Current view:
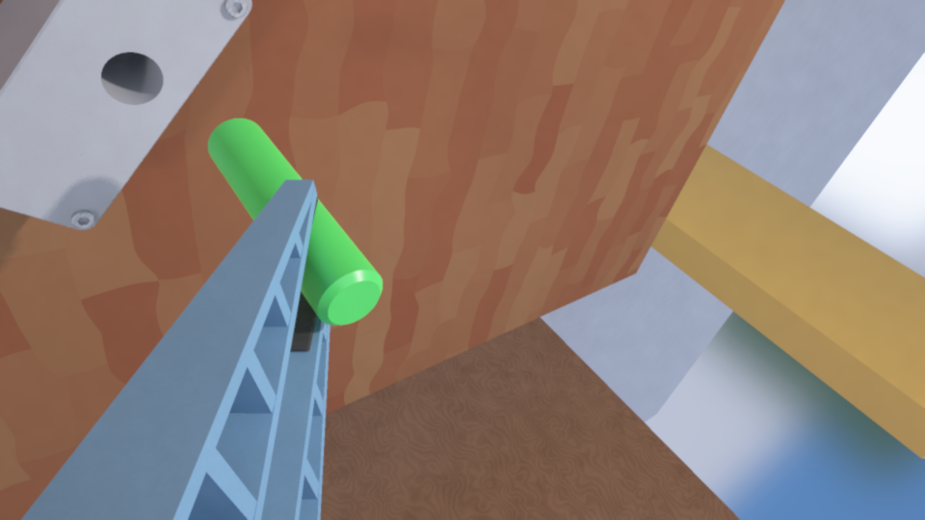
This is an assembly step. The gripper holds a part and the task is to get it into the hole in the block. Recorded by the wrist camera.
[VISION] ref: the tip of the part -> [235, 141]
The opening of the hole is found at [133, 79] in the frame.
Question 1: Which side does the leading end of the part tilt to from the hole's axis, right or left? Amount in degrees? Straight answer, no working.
0.0°
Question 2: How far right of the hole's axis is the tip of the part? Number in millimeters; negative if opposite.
16.1
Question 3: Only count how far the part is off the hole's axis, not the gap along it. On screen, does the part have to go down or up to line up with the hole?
Up
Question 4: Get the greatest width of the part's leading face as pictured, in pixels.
46
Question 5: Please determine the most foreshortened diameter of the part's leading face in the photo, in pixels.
39
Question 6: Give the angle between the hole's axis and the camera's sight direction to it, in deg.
26.8
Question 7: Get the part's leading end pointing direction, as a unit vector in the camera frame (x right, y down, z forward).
[-0.58, -0.61, 0.53]
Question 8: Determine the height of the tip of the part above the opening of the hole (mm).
39.8
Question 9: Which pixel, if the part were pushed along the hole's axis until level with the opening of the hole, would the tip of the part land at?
[191, 82]
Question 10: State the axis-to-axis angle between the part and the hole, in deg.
0.0
